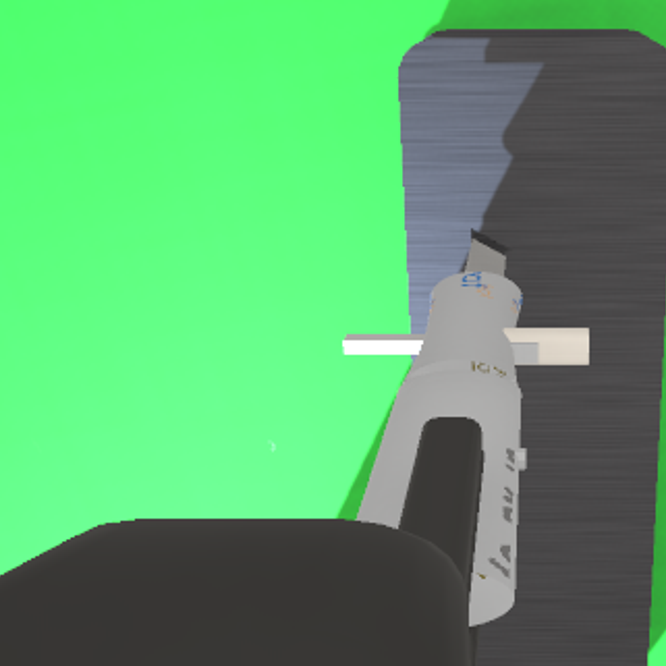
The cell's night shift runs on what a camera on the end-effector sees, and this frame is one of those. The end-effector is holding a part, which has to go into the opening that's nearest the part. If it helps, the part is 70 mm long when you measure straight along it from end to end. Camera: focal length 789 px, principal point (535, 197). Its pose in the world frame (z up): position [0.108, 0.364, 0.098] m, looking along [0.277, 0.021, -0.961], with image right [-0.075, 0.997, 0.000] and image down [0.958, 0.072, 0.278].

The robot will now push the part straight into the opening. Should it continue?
Yes. It's lined up and straight, so push it straight in.
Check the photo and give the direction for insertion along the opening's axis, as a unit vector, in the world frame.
[0.00, 0.00, -1.00]
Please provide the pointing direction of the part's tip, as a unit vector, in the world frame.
[0.00, 0.00, -1.00]
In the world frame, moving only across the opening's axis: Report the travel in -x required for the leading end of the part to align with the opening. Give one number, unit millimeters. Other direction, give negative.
0
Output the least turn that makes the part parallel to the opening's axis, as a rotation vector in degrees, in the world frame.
[0, 0, 0]
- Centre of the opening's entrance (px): (485, 249)
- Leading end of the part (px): (484, 255)
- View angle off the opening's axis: 20°
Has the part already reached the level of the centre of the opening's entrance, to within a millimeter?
No
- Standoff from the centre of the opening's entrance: 3 mm
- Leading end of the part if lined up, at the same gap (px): (484, 255)
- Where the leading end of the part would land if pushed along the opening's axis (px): (485, 249)
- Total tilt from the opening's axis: 0°
